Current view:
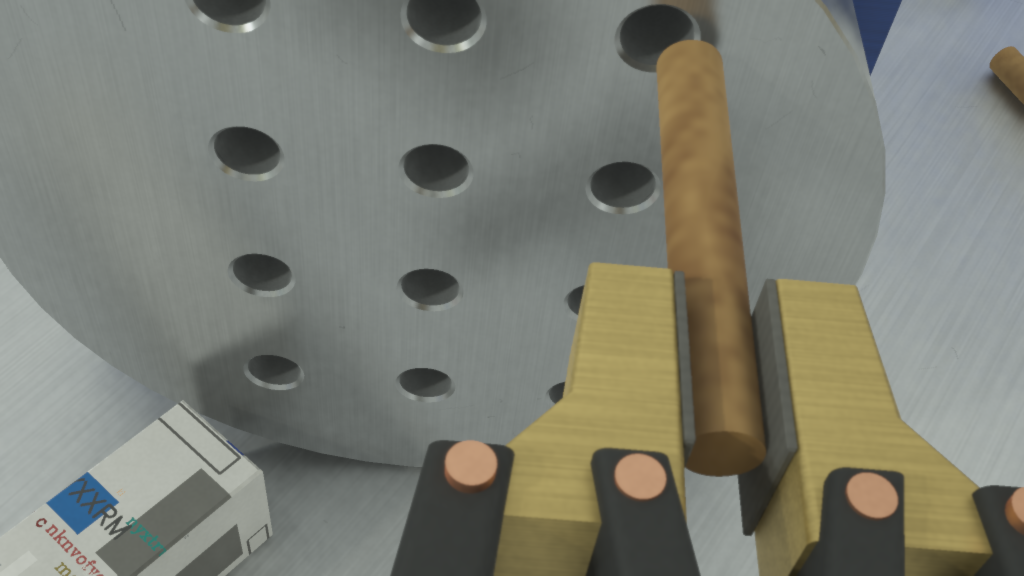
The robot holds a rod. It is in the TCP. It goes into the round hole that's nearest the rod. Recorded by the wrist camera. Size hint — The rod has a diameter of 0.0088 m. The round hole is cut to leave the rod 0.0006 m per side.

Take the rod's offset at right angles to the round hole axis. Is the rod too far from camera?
Yes
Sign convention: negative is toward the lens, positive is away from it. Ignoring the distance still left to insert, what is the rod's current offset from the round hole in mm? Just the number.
2.9
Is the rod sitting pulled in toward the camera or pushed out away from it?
Pushed out away from the camera, 2.9 mm.
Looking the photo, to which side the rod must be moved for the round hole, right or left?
Left
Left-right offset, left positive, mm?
-4.0 mm
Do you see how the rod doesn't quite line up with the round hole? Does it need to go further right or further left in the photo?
It needs to go further left.
